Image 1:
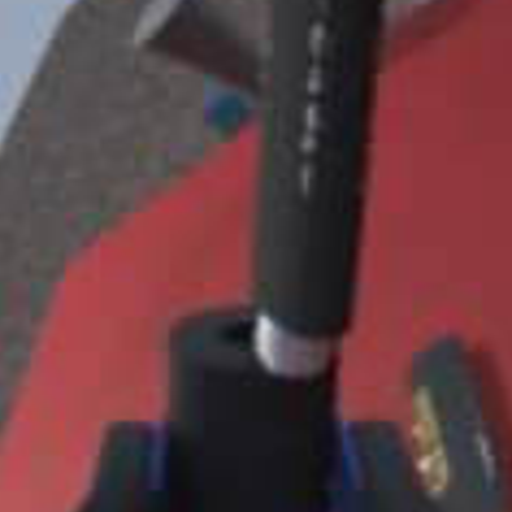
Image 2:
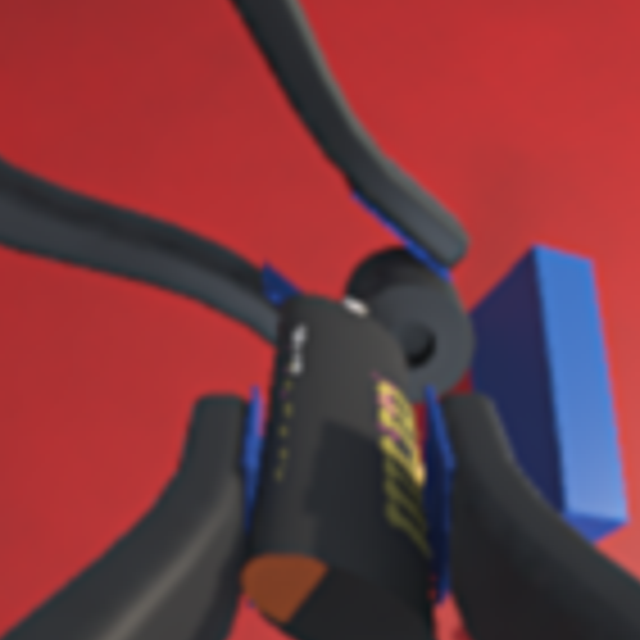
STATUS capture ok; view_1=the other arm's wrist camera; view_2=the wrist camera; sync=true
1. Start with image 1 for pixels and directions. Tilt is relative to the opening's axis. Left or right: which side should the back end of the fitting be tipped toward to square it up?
Left
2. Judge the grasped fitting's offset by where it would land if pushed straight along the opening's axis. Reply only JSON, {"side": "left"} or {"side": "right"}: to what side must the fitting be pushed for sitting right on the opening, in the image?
{"side": "left"}
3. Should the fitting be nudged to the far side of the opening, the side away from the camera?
Yes
